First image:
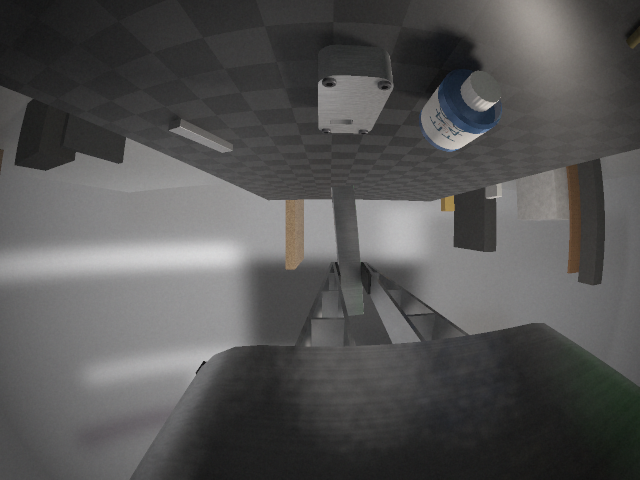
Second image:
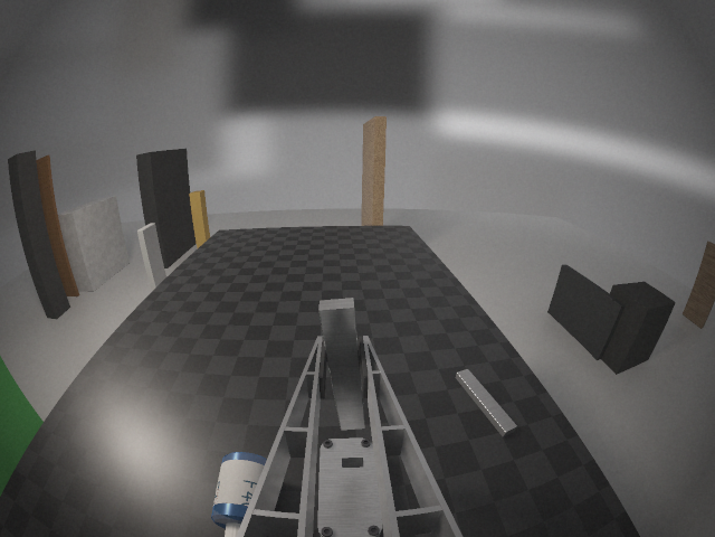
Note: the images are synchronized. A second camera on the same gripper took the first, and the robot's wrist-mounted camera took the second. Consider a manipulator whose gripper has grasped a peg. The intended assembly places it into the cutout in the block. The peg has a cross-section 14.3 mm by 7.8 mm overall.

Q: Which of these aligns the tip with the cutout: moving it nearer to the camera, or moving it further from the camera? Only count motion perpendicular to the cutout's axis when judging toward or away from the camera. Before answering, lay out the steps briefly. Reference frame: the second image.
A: The second image: tip at (352, 424), cutout at (352, 462)
The first image: tip at (342, 187), cutout at (341, 121)
Let g be the gap along the axis, d the offset away from the second image's camera, and s the offset to the right in the second image
s ≈ 0.0 mm
In the second image it looks 23.2 mm out along the axis: 0.48 g + 0.88 d = 23.2
In the first image it looks 41.9 mm out along the axis: 0.92 g + 0.39 d - 0.05 s = 41.9
Solving: g = 44.7 mm, d = 2.0 mm
So: nearer
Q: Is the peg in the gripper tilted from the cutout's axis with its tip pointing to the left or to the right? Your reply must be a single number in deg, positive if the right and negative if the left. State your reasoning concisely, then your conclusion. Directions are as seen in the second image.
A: Tip at (352, 424)
50 mm back along its center line: (344, 363)
If it were straight, that would be at (353, 362)
The difference has a component of 9.3 px to the left
At about 2.13 px/mm, that's 9.3 / 2.13 = 4.4 mm
Its back end leans asin(4.4 / 50) = 5° that way, so its tip points to the right
So: 5
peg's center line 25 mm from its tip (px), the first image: (345, 226)
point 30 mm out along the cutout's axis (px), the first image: (342, 164)
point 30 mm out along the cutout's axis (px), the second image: (352, 440)
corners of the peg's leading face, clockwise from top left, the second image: (340, 419), (364, 417), (365, 428), (340, 430)
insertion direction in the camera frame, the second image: [-0.02, 0.92, 0.40]
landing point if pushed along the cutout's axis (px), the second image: (352, 459)
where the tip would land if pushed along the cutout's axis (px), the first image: (341, 123)
